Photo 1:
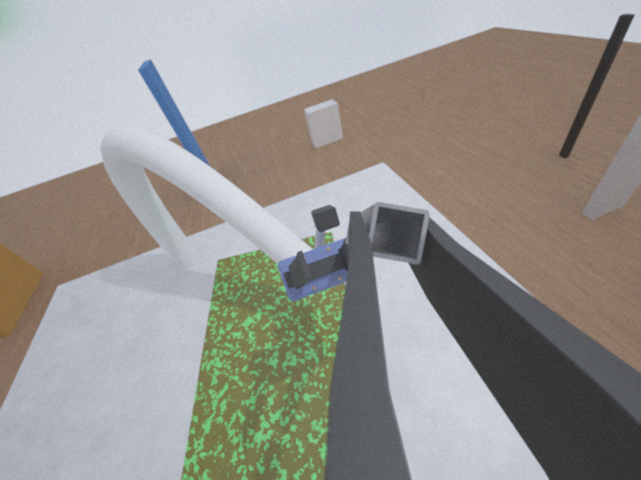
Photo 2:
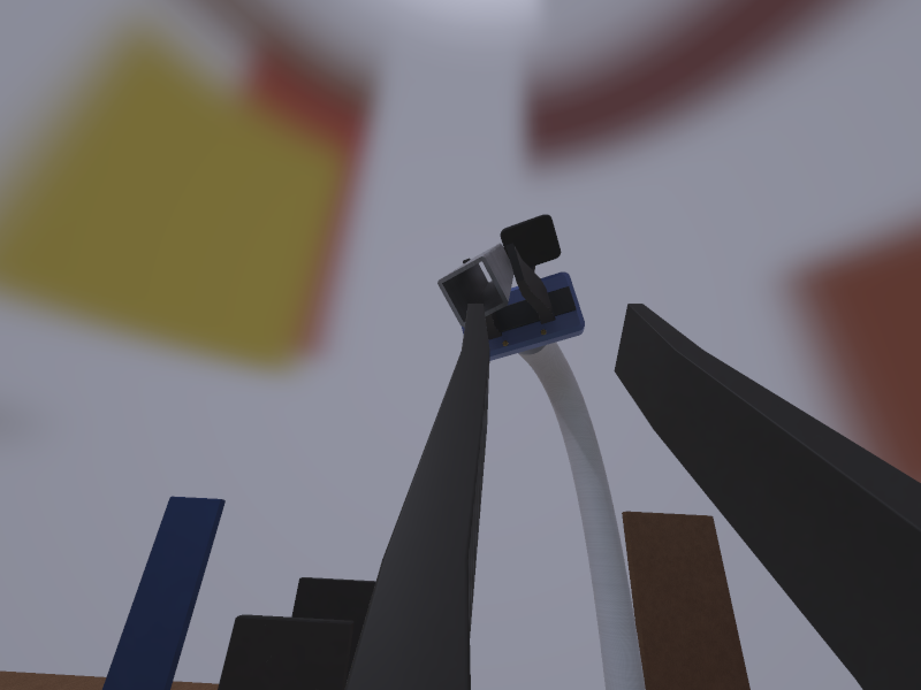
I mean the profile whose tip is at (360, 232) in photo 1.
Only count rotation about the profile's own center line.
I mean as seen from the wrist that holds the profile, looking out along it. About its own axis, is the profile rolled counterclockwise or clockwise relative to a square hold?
clockwise
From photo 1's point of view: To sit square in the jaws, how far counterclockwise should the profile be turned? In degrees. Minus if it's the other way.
10
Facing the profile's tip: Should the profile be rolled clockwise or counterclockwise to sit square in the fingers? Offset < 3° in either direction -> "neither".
clockwise
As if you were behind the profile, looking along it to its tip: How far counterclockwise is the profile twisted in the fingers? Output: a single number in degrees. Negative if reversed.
-10
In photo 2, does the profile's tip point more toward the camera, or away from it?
toward
